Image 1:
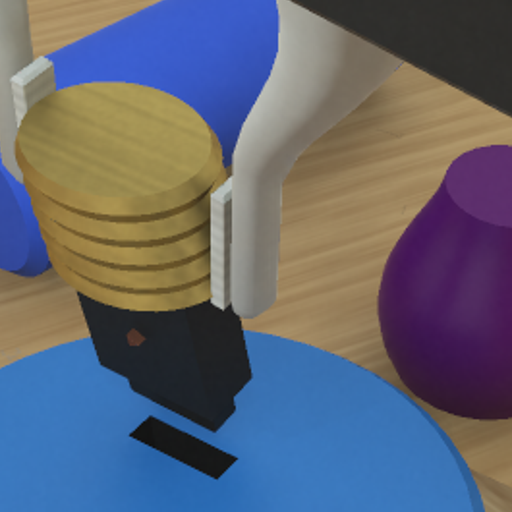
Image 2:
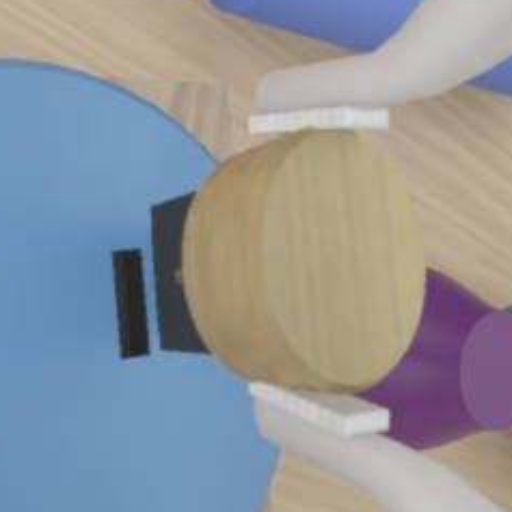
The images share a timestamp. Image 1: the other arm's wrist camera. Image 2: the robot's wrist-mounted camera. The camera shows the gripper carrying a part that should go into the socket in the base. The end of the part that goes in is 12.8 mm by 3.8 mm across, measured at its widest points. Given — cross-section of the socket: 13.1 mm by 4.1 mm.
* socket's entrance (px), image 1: (183, 447)
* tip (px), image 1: (183, 401)
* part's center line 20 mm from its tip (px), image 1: (151, 280)
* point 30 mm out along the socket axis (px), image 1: (155, 238)
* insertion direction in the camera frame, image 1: [0.01, 0.70, 0.71]
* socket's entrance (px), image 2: (131, 303)
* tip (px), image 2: (168, 277)
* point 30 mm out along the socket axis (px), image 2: (276, 291)
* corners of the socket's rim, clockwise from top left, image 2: (111, 250), (141, 248), (150, 355), (120, 359)
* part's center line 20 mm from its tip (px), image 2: (240, 268)
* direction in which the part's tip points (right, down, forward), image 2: [-0.44, 0.16, 0.88]
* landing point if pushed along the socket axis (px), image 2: (157, 278)
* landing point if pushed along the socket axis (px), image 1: (185, 419)
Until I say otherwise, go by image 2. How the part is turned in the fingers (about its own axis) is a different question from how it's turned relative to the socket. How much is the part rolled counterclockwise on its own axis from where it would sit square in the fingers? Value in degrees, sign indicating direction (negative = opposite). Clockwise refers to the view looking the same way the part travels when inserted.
1
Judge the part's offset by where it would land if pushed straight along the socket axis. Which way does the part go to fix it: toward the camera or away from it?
Toward the camera, 3.8 mm.
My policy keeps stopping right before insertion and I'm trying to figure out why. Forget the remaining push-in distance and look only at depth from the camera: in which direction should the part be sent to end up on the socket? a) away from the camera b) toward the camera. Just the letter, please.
b
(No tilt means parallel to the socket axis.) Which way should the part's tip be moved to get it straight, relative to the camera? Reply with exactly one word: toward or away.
toward
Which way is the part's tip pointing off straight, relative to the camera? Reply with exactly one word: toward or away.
away
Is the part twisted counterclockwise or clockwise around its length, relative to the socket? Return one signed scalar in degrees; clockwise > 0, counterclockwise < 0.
1
